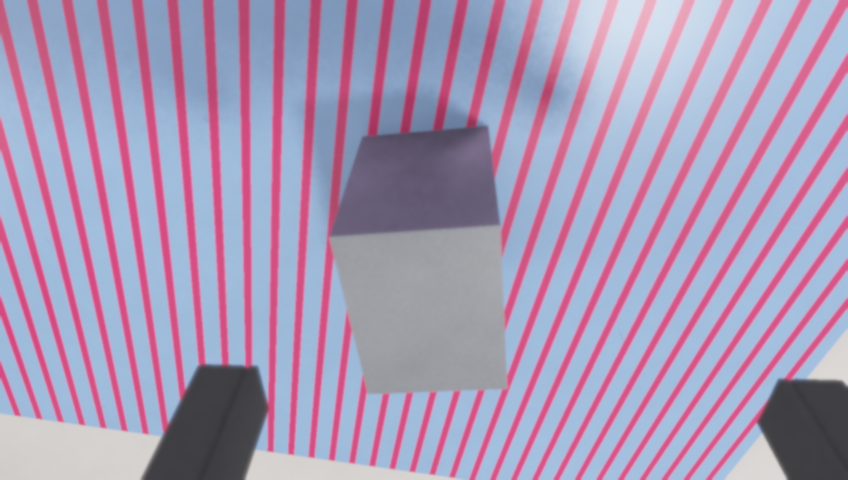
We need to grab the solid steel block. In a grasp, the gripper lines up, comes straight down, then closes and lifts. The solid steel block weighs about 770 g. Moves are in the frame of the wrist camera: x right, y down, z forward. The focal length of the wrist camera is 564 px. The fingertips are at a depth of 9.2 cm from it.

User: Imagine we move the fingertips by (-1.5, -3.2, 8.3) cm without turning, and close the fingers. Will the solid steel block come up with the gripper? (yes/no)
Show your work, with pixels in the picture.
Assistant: Open fingertips: (292, 213) and (554, 216)
Their height above the table: 0.5 cm
Way in: clear.
The fingers overlap it by 4.8 cm from their tips.
Width at the pads: 3.7 cm
Once gripped, the pads press on it head-on.
Weight: about 770 g
Center of mass: (430, 255), 0.1 cm horizontally from the middle of where it's gripped
The pads can hold that.
Answer: yes

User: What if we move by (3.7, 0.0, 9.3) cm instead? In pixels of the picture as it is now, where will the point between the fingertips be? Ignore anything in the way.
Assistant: (580, 316)

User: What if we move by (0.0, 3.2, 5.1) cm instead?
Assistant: (479, 464)

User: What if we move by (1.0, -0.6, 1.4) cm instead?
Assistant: (550, 343)

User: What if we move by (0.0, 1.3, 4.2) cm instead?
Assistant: (483, 398)
